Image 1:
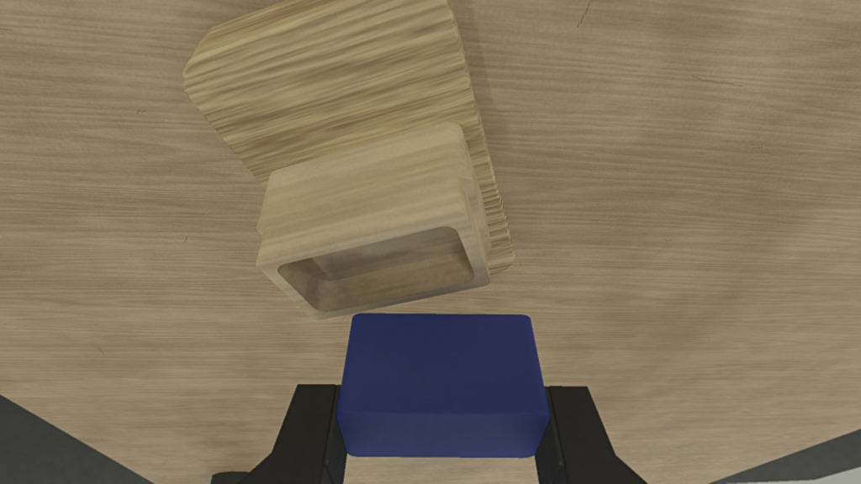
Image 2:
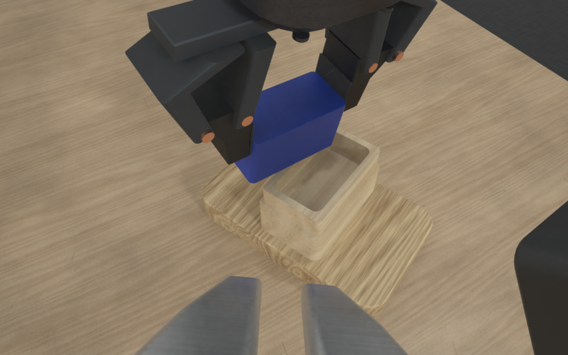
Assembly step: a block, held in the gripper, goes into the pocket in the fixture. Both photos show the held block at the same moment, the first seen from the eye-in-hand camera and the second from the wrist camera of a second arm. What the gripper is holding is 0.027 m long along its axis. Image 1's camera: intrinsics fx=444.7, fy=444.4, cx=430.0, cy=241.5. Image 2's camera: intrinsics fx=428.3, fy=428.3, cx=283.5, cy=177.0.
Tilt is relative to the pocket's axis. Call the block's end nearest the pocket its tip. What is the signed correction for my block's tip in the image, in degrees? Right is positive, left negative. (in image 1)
-3.4°
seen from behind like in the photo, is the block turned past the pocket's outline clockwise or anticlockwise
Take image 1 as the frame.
clockwise
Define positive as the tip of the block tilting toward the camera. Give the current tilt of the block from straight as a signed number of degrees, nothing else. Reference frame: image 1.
-8.0
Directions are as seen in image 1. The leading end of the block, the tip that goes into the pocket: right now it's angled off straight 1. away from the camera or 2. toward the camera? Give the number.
1
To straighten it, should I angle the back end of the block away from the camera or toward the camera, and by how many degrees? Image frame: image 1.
Away from the camera, 8.0 degrees
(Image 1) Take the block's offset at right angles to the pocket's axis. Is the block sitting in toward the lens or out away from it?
out
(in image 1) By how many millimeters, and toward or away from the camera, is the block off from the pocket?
13.8 mm away from the camera.
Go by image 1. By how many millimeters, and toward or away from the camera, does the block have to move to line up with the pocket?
13.8 mm toward the camera.
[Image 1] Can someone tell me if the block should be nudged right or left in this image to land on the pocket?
It should be nudged left.
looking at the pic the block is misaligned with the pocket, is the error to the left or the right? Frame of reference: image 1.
to the right
